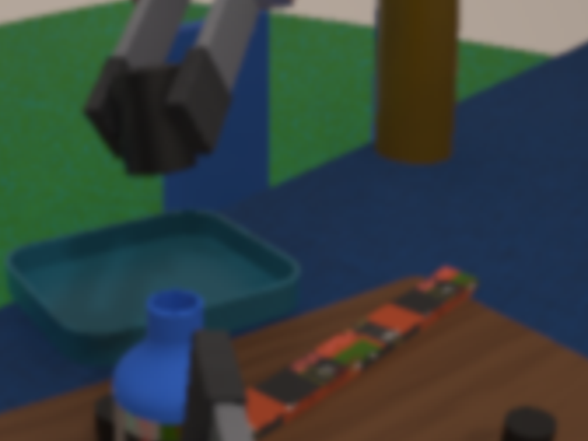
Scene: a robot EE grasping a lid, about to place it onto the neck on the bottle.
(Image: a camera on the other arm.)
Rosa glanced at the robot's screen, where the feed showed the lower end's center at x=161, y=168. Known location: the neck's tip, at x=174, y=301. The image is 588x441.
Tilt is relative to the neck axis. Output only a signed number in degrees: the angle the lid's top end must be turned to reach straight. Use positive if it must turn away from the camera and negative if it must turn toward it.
-9
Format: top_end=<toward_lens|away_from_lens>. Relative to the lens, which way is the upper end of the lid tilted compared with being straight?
top_end=away_from_lens
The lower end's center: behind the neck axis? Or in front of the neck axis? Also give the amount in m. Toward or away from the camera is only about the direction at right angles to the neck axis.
Can't tell exactly from this view: probably between 0.001 m behind and 0.012 m behind. A closer look or another angle would help.
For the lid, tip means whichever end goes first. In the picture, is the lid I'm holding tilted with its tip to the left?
No
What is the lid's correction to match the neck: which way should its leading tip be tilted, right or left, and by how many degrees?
Left, 7 degrees
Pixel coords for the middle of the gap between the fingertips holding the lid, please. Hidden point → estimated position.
x=146, y=133
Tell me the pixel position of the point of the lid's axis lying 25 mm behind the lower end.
x=148, y=84
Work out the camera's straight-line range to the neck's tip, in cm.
28.7 cm
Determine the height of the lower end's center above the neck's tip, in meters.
0.042 m
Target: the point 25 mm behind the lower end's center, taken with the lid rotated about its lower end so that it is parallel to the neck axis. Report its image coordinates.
x=158, y=85
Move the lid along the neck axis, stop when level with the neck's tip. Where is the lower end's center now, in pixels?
x=164, y=297
